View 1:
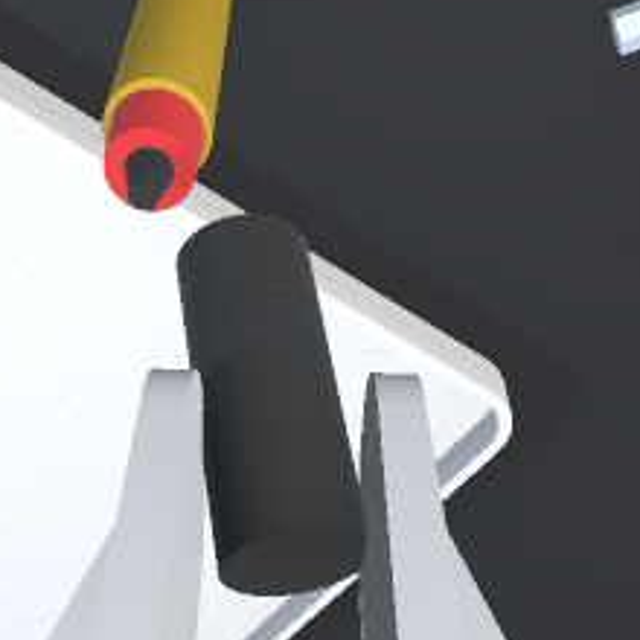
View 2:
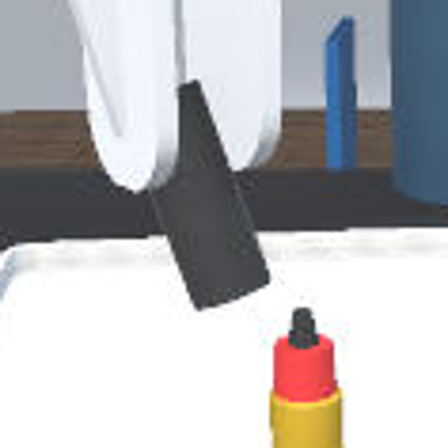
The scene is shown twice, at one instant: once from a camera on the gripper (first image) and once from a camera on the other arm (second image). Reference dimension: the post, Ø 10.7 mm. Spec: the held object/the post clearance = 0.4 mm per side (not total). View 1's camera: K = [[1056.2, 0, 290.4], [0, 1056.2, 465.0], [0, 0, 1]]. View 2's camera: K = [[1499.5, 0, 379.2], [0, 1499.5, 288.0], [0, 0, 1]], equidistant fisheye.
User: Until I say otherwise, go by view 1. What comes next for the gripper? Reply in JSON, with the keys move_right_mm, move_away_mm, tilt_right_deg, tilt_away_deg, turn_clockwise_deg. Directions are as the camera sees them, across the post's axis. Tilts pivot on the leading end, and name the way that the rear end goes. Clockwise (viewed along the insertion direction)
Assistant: {"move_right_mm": -10.7, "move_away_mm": -2.8, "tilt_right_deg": -13, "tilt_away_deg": -16, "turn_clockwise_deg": 0}
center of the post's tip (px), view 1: (143, 197)
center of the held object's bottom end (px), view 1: (242, 258)
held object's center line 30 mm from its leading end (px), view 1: (288, 521)
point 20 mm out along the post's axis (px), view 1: (118, 310)
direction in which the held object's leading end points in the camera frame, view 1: [-0.16, -0.86, 0.48]
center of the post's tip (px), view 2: (302, 310)
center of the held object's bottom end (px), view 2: (233, 294)
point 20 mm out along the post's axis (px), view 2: (298, 191)
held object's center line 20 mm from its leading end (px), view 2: (189, 177)
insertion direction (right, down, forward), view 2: [0.02, 0.94, 0.33]
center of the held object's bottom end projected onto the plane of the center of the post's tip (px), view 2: (234, 317)
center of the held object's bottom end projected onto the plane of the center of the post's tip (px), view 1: (243, 238)
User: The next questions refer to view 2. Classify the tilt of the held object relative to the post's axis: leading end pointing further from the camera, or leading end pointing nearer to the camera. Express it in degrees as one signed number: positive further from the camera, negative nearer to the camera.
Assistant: -10.0
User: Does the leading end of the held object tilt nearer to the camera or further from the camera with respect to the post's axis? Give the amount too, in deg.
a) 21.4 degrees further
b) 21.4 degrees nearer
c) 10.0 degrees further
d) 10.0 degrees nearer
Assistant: d
